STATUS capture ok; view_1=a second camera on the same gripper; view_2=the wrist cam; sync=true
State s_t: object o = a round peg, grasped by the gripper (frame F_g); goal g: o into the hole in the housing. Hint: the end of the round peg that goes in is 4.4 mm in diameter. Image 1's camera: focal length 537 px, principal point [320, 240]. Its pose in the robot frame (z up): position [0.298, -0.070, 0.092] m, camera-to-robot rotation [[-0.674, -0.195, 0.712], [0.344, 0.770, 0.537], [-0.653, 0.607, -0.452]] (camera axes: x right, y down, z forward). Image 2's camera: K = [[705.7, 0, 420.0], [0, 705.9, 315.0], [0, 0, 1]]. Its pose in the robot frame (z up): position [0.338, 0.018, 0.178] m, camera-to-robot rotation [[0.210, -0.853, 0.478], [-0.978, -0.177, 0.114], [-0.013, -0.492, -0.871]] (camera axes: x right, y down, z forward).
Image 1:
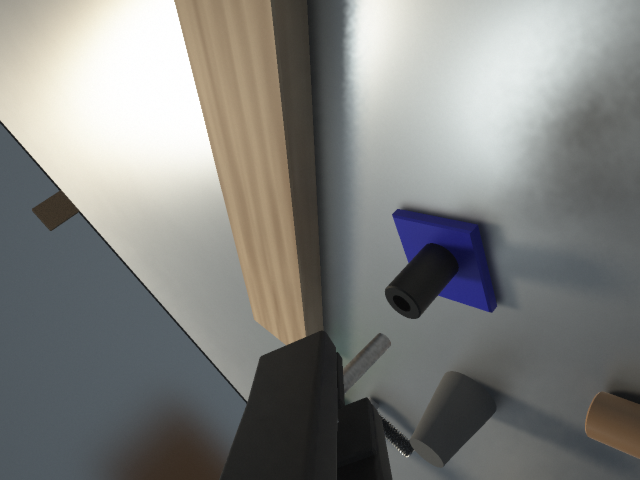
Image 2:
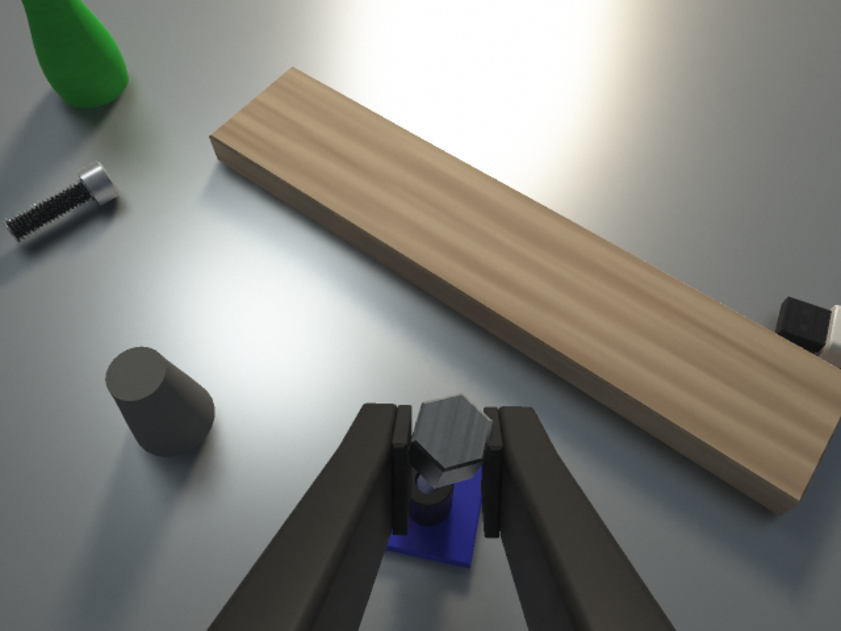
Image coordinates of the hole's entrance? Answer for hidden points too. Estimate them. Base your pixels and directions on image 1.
[401, 303]
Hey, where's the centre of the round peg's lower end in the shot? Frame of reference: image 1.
[384, 340]
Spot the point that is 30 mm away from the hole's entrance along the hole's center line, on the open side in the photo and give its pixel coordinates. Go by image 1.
[329, 385]
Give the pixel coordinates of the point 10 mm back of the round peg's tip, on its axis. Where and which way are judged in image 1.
[359, 365]
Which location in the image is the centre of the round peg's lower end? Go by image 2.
[427, 482]
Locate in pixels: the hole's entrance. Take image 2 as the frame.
[428, 479]
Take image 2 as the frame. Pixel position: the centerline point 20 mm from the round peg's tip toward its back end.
[439, 458]
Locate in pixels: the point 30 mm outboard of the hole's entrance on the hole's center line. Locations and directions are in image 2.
[427, 433]
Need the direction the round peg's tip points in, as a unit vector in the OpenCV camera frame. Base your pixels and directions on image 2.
[-0.10, 0.43, 0.90]
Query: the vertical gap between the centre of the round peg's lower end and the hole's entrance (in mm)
12.9
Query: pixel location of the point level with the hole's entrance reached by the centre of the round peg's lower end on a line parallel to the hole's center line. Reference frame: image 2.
[427, 499]
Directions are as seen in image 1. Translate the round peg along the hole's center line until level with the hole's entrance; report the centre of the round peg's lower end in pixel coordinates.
[413, 305]
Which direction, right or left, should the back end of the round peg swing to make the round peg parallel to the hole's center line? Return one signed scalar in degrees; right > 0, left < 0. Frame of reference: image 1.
2.9
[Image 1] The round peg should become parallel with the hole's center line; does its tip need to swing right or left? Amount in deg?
2.9° left
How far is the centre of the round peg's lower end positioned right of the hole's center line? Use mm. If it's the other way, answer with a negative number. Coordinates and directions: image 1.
2.8
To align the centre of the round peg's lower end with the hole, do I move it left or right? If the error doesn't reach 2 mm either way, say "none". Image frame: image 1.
Left
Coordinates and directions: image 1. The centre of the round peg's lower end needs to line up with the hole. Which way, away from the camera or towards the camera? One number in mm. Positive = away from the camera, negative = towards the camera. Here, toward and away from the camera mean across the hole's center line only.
3.4
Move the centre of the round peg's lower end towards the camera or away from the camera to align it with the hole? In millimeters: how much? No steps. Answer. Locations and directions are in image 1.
3.4 mm away
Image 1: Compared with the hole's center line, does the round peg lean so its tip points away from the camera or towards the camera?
Away
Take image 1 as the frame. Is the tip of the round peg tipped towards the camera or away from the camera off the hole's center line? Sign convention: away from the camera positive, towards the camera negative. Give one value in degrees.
6.8
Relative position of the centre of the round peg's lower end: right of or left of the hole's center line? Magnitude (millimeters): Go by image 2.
0.1 mm left
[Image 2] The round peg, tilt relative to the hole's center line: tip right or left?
Left
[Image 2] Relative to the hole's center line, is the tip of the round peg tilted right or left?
Left
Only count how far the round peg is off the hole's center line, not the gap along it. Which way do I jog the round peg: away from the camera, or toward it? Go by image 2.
away
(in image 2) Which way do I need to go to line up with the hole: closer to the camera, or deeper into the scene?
Deeper into the scene.
